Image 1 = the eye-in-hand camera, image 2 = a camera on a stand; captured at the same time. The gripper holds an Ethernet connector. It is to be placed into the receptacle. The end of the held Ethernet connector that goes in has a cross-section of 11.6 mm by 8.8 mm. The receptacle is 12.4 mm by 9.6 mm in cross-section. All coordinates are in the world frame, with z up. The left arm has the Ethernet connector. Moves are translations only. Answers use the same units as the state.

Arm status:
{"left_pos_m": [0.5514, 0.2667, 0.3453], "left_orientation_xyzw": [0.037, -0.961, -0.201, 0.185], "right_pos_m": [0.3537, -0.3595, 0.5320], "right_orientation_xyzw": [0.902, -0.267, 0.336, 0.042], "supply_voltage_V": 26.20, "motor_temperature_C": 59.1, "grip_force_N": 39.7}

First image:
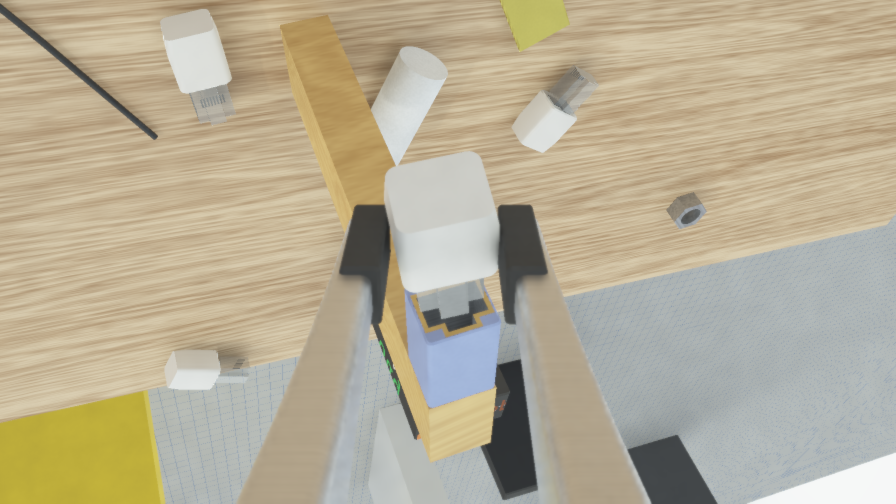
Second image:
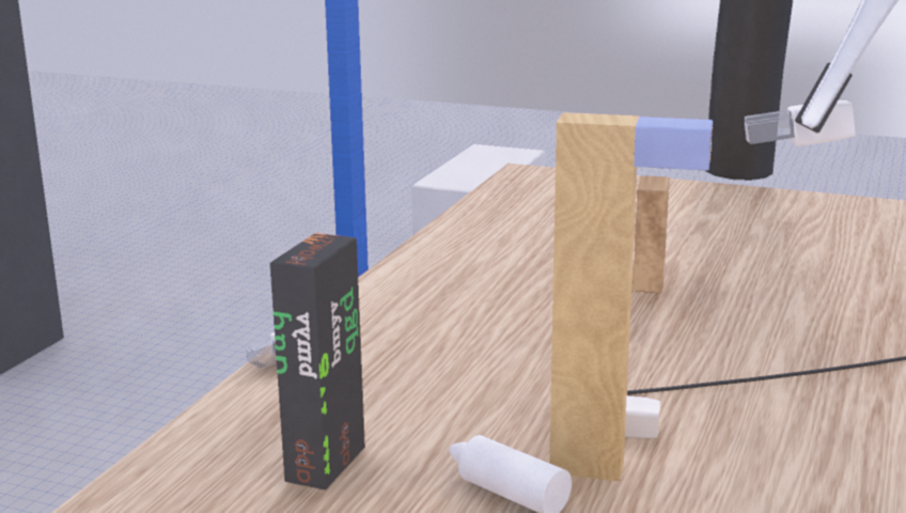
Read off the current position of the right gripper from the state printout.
[0.3537, -0.3595, 0.5320]
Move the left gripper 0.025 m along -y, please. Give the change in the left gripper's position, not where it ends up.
[0.0000, -0.0250, 0.0000]
